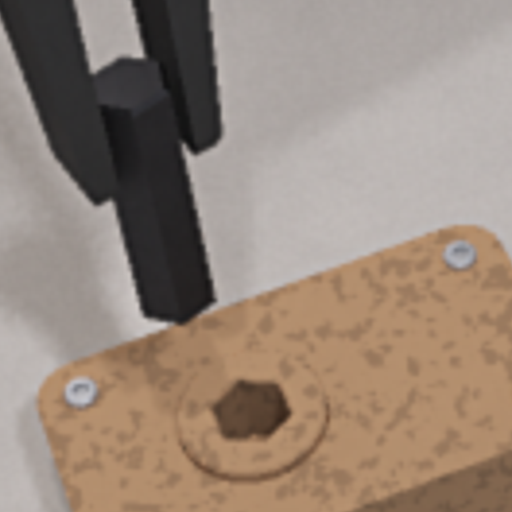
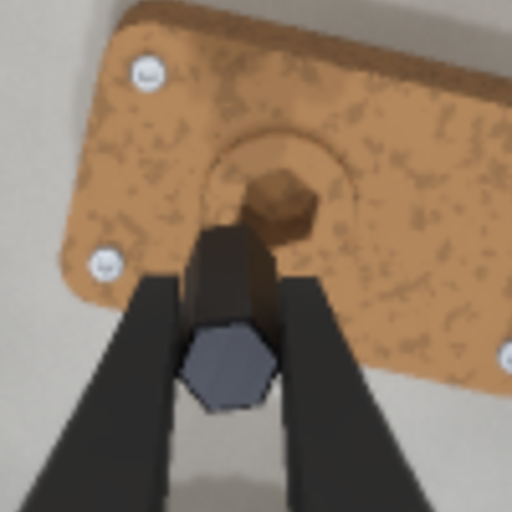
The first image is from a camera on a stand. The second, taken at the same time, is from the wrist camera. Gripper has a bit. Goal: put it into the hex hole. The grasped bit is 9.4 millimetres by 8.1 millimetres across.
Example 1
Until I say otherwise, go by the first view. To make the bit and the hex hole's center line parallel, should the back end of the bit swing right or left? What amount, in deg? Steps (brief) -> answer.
Leading end at [177, 297]
30 mm back along its center line: [130, 99]
If it were straight, that would be at [127, 108]
The difference has a component of 4.6 px right
At about 10.09 px/mm, that's 4.6 / 10.09 = 0.5 mm
Its back end leans asin(0.5 / 30) = 1° that way, so its leading end points left
=> Left, 1 degree

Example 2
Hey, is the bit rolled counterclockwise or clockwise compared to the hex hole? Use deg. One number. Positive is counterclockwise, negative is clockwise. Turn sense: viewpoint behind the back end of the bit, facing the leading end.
-9

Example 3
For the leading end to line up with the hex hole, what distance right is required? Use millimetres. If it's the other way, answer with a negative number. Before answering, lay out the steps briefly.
Leading end at [177, 297], hex hole at [251, 409]
Gap along the axis ≈ 23.3 mm
Pushed straight in, it lands at [211, 424]
Its miss has a component of 42.3 px left
Scale that way ≈ 8.69 px/mm
Offset = 42.3 / 8.69 = 4.9 mm
=> 4.9

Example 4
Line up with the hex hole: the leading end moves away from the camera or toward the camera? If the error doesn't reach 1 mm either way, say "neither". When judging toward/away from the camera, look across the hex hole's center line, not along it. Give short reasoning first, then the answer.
The first view: leading end at [177, 297], hex hole at [251, 409]
The second view: leading end at [229, 262], hex hole at [278, 210]
Let g be the gap along the axis, d the offset away from the first view's camera, and s the offset to the right in the first view
s ≈ -4.9 mm
In the first view it looks 13.5 mm out along the axis: 0.6 g + 0.8 d + 0.01 s = 13.5
In the second view it looks 5.3 mm out along the axis: 0.27 g - 0.91 d + 0.32 s = 5.3
Solving: g = 23.4 mm, d = -0.6 mm
=> neither
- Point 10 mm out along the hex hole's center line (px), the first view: [238, 356]
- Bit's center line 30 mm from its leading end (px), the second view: [228, 358]
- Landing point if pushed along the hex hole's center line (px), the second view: [236, 200]

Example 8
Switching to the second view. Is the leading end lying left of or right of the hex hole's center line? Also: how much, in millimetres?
Left, 4.8 mm

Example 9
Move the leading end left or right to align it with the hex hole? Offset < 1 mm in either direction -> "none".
Right

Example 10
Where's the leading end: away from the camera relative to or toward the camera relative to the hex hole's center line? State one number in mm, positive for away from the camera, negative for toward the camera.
-0.8

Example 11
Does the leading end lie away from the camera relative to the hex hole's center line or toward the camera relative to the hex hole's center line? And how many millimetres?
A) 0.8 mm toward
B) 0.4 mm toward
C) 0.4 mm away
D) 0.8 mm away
A
